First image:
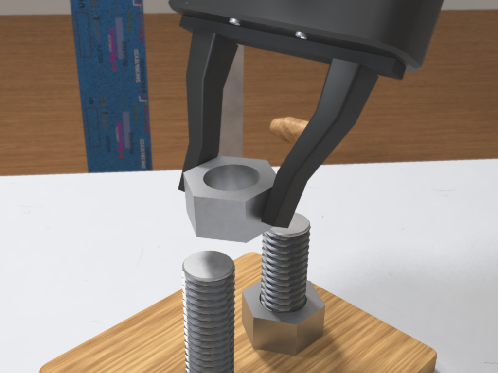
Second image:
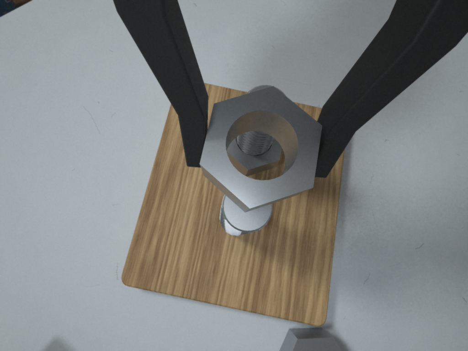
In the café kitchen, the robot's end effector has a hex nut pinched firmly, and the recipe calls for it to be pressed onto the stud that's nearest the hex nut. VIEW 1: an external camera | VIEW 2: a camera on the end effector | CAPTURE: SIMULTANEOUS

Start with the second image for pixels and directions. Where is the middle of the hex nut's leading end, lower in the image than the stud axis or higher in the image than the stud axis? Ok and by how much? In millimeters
Higher, 17.4 mm

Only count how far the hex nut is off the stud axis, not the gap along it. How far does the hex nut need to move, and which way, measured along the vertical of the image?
17.4 mm toward the bottom

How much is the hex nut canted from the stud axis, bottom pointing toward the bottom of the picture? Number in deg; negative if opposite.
-2.2
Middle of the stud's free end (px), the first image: (208, 263)
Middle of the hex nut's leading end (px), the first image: (233, 217)
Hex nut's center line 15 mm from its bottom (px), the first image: (232, 188)
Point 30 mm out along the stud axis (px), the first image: (207, 204)
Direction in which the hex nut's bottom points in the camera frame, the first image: [0.03, 0.88, 0.48]
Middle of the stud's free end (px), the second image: (247, 206)
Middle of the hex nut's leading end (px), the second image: (255, 159)
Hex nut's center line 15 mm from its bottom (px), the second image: (260, 149)
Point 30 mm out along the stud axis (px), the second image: (257, 195)
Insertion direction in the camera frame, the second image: [-0.05, 0.24, 0.97]
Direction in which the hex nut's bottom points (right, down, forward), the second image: [-0.02, 0.20, 0.98]
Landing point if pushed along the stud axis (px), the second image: (250, 169)
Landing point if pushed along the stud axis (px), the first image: (233, 247)
